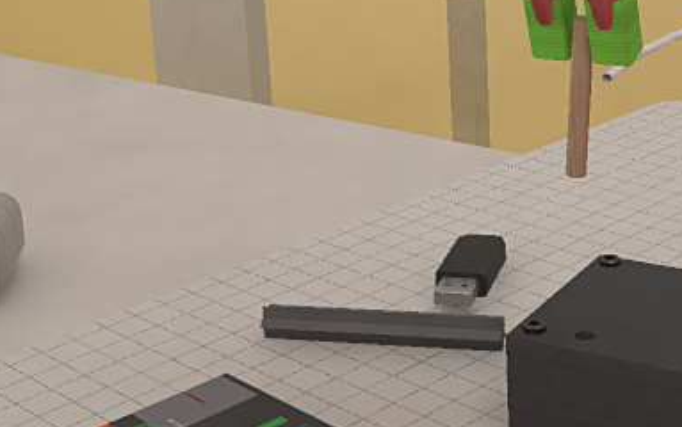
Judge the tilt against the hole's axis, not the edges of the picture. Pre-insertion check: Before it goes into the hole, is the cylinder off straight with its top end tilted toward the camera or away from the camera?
Its top end is tilted 6° toward the camera.
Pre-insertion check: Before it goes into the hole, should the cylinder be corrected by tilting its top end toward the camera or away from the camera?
Its top end should be tilted 6° away from the camera.
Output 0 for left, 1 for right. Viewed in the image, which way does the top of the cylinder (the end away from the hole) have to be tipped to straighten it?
0
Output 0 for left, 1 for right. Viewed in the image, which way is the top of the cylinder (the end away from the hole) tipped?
1
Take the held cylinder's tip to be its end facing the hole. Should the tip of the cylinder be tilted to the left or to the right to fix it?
The tip should be tilted to the right.
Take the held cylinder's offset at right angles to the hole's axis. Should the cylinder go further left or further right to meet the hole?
right
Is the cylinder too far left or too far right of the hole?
left
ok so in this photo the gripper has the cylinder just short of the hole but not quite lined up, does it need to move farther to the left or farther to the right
farther to the right
